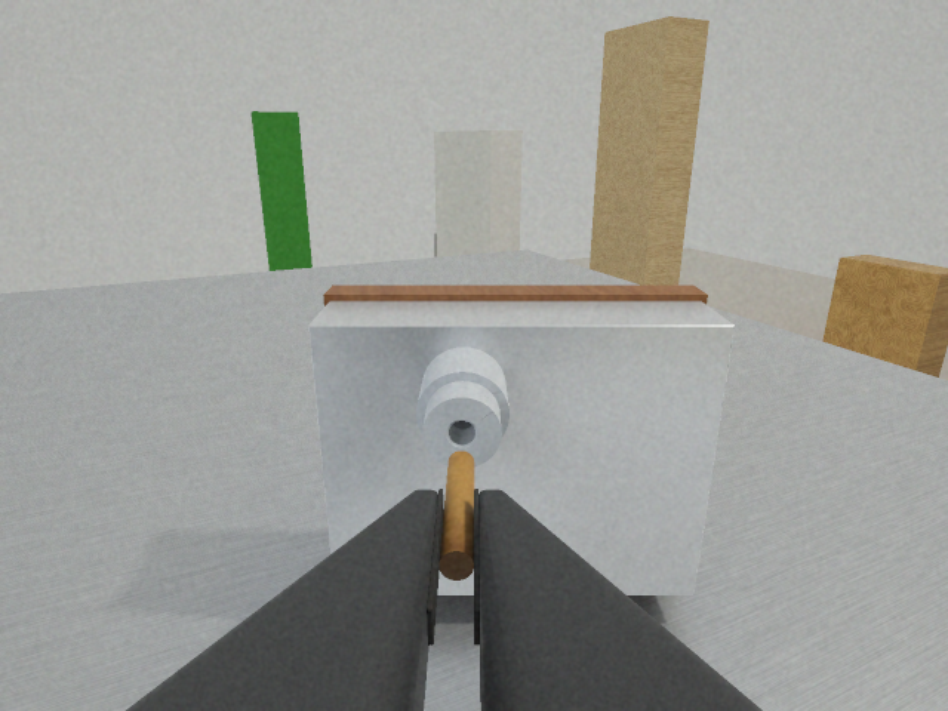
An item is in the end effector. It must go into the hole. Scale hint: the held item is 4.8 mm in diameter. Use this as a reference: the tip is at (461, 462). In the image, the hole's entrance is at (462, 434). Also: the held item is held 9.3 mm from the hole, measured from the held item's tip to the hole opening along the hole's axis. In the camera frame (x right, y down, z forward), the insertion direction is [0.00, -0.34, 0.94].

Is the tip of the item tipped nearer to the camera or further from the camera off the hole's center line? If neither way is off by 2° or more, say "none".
none
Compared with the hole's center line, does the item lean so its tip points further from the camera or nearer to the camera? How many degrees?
Further, 1°
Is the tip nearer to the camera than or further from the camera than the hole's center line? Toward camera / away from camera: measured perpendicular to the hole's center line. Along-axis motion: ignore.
Further
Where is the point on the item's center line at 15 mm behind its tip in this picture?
(459, 507)
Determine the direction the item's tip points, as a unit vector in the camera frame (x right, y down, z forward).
[0.00, -0.31, 0.95]
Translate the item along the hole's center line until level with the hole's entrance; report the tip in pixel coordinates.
(462, 439)
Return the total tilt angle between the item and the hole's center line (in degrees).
1°
